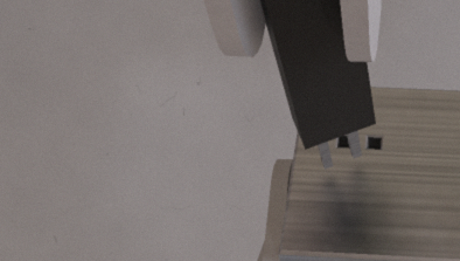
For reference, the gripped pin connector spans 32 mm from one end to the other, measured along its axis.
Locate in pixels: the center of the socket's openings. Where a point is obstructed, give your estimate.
[359, 141]
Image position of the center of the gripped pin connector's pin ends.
[341, 158]
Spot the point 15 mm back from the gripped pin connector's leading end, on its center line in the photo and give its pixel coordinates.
[324, 77]
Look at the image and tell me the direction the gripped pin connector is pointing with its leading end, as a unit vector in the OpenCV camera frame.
[0.06, 0.58, 0.81]
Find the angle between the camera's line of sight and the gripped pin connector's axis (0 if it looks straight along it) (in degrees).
34
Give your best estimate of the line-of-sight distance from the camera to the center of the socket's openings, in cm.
10.3 cm
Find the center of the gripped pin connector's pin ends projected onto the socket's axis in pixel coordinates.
[358, 132]
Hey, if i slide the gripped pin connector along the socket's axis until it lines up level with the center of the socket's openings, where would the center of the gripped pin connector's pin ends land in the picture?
[342, 167]
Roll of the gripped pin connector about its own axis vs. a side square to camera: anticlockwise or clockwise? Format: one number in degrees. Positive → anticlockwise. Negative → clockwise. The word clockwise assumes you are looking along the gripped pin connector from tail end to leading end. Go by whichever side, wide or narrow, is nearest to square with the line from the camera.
10
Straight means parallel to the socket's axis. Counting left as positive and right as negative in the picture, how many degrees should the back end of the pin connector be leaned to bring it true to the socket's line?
-3°
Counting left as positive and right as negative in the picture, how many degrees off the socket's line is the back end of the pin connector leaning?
3°
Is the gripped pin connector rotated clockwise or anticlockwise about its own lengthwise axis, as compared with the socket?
Anticlockwise
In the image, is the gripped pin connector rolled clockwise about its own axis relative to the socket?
No
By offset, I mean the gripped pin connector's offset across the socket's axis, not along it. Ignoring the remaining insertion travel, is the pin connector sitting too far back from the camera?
No.
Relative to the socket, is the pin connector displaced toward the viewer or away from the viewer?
Toward the viewer
